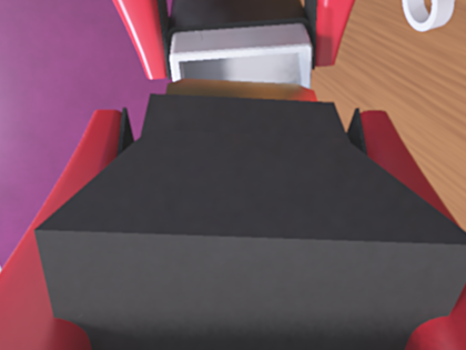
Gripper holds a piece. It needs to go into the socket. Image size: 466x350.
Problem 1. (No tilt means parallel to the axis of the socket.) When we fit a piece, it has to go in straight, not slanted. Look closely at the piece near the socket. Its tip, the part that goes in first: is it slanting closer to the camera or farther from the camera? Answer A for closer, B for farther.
B
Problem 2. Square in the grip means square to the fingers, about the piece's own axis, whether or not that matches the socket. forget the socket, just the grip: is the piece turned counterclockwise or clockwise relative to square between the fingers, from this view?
clockwise
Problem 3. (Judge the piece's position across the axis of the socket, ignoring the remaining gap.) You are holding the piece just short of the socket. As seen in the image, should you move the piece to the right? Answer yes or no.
Yes
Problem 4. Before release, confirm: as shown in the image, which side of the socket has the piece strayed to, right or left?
Left
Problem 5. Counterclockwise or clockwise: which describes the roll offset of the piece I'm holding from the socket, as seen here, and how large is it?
Clockwise, 7°.
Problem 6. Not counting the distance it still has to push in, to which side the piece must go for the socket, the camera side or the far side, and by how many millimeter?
To the far side, 3.7 mm.
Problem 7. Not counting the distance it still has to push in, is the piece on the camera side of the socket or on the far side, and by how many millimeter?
On the camera side, 3.7 mm.
